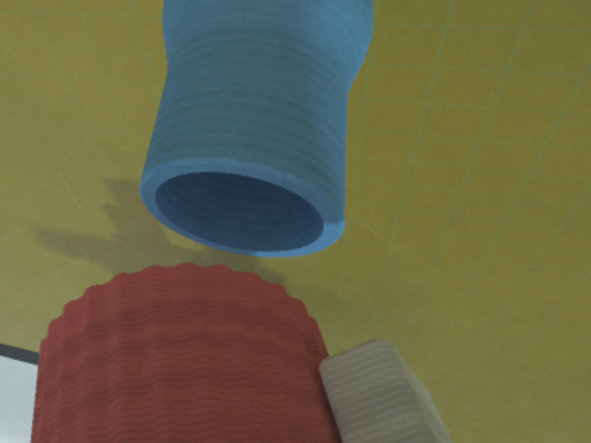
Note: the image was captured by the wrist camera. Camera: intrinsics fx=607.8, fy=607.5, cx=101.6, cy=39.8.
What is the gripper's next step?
Tilt the held component's back end 16 deg left and 22 deg away from the camera, pivoting on its leading end. Shift the held component 0.0039 m right and 0.0034 m toward the camera. Then slide it straight on.
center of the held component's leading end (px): [179, 362]
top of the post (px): [236, 214]
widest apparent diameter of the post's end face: 200 px
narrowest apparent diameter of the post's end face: 86 px
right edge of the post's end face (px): [337, 236]
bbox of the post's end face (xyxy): [141, 164, 339, 257]
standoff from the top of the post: 0.0176 m
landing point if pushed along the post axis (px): [204, 219]
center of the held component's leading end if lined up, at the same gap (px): [215, 364]
